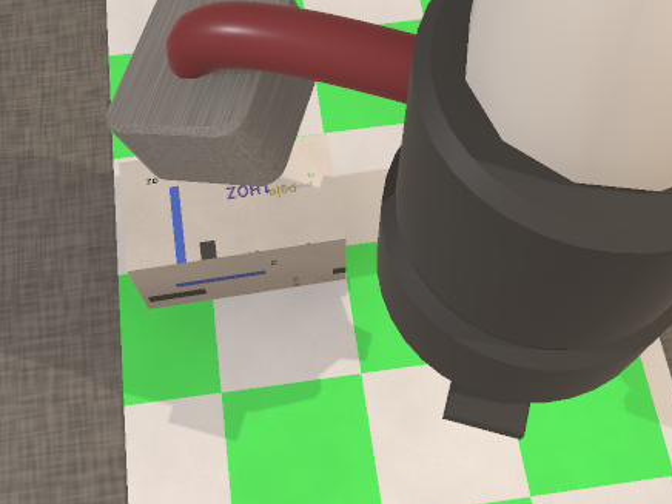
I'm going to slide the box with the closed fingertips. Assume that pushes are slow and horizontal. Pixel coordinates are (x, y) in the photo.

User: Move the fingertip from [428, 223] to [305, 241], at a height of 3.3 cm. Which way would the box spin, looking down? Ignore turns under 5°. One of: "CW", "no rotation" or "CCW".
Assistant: CW
